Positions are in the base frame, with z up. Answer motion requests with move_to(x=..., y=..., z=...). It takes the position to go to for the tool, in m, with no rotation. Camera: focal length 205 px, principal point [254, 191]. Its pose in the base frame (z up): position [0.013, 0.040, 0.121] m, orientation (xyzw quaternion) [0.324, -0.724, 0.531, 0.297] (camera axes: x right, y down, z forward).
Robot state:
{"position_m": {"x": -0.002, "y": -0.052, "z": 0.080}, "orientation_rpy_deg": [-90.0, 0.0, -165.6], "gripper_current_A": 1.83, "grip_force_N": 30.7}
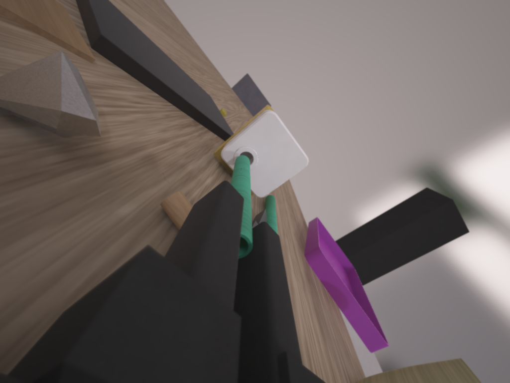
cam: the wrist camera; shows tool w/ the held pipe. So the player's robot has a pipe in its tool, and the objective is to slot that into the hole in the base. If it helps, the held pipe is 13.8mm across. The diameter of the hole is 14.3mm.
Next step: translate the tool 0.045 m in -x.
move_to(x=-0.047, y=-0.052, z=0.080)
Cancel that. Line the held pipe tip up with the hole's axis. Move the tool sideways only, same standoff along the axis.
move_to(x=-0.003, y=-0.052, z=0.083)
